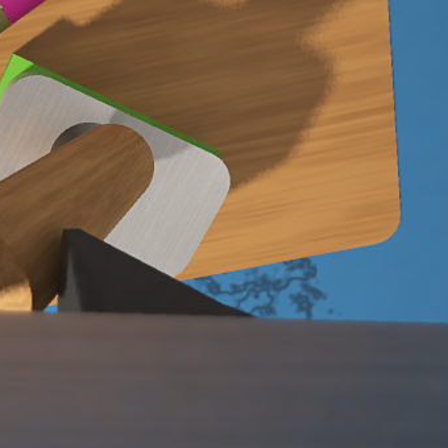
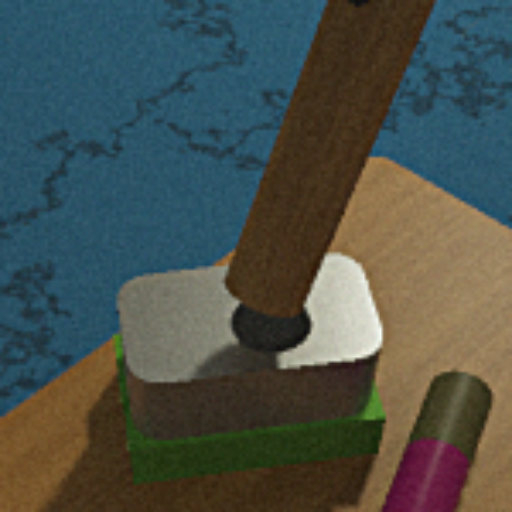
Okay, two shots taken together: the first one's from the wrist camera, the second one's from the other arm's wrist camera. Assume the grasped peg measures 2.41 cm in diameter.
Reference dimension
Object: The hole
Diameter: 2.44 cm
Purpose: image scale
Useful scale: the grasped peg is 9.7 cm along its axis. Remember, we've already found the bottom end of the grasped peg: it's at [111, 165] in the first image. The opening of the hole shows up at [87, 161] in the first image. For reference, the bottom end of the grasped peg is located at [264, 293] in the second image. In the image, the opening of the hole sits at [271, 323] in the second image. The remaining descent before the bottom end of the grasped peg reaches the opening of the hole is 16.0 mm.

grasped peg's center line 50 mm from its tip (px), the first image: [56, 211]
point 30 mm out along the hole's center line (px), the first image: [104, 180]
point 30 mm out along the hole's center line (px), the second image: [276, 245]
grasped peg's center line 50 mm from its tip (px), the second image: [331, 123]
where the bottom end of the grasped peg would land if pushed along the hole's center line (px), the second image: [261, 332]
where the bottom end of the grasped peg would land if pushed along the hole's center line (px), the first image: [102, 156]
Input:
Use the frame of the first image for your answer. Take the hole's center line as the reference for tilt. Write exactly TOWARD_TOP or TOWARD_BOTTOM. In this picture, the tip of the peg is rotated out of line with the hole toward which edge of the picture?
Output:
TOWARD_TOP
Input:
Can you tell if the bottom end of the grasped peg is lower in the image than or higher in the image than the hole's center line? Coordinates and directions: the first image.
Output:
higher
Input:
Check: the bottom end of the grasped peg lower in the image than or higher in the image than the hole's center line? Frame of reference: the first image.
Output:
higher
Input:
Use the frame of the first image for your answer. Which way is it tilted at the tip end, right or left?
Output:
right
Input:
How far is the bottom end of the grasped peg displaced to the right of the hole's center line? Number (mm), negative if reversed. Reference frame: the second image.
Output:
-2.6
